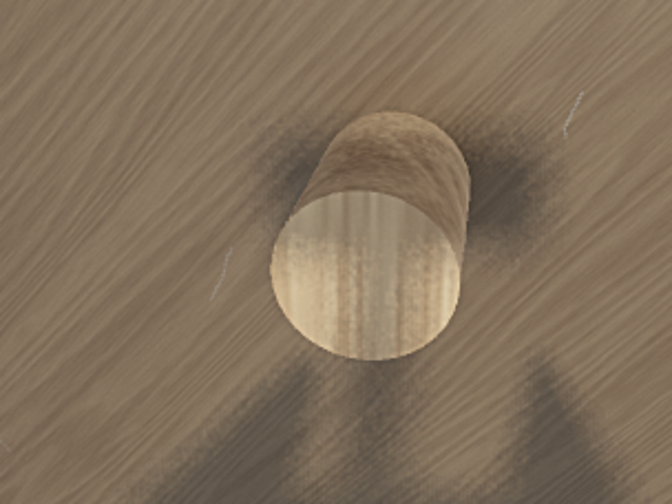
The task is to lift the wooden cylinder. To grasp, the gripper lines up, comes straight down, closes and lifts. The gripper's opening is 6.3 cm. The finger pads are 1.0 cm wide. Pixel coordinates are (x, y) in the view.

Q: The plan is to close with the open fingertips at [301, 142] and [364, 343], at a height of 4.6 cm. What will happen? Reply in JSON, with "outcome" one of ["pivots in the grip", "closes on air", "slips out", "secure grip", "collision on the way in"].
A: {"outcome": "secure grip"}
